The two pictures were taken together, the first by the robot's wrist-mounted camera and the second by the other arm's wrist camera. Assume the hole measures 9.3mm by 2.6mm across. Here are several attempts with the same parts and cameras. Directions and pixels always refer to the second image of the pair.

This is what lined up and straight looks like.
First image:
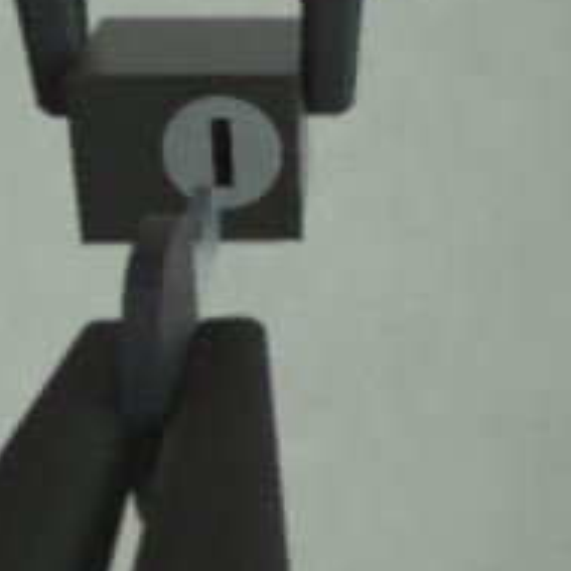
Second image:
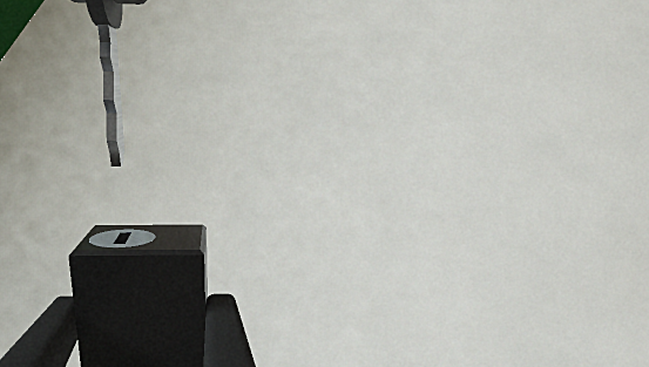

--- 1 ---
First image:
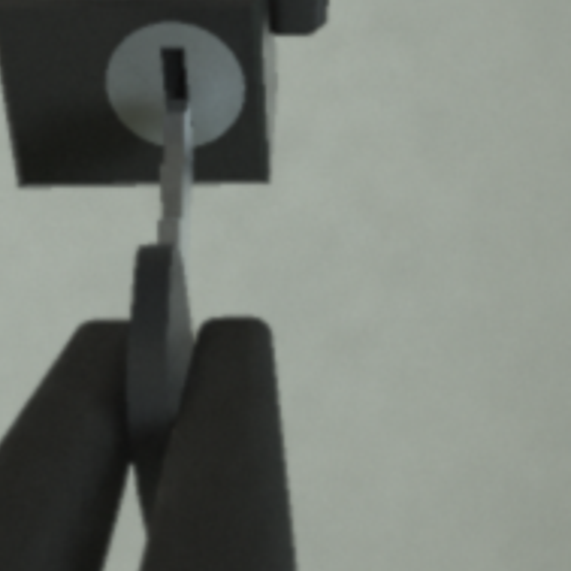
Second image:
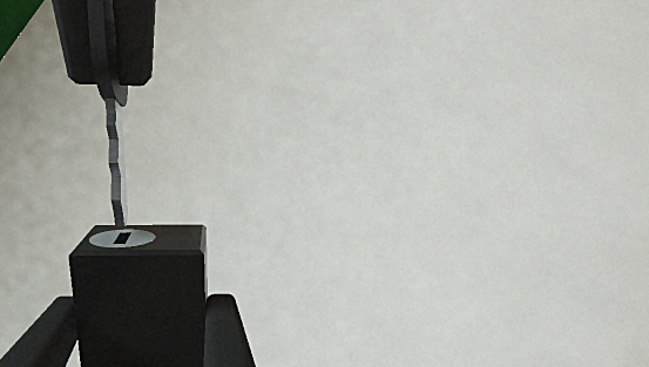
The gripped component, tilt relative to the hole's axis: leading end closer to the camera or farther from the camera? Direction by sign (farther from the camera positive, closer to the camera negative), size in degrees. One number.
-15

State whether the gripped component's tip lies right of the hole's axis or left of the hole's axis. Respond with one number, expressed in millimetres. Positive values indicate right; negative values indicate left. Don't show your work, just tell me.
-0.2

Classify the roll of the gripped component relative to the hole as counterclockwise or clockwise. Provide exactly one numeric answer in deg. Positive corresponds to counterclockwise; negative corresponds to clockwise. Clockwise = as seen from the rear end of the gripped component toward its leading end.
0
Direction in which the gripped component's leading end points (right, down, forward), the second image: [0.04, 1.00, 0.08]

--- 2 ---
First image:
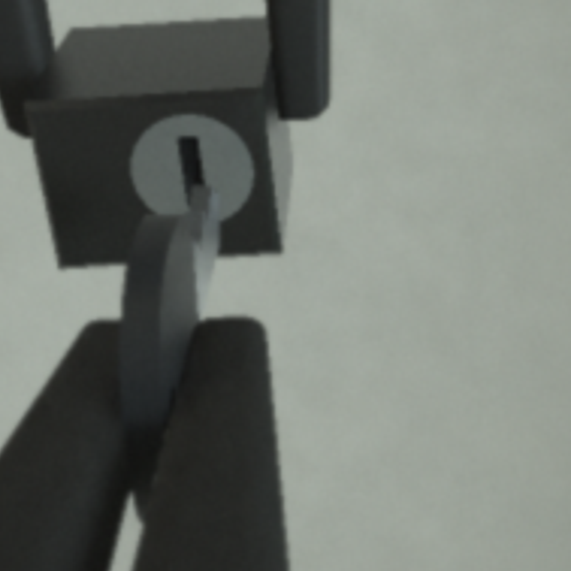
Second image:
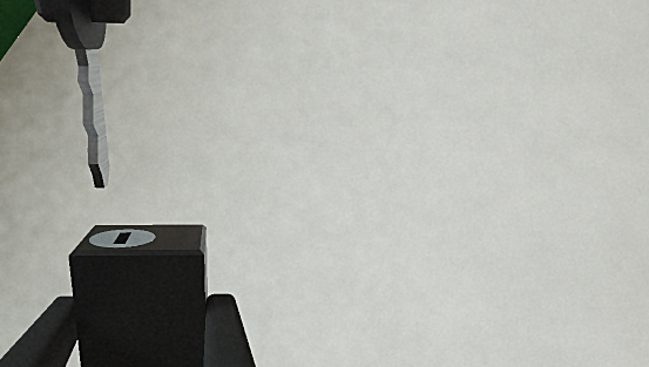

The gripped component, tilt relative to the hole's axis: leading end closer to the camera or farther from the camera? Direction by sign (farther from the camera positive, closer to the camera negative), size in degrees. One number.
3

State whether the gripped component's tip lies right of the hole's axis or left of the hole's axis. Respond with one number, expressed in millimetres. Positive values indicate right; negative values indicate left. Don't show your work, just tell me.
-3.7

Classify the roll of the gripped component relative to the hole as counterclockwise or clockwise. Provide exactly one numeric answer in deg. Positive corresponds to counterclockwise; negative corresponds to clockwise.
-4
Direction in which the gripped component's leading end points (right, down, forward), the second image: [-0.01, 0.92, 0.39]
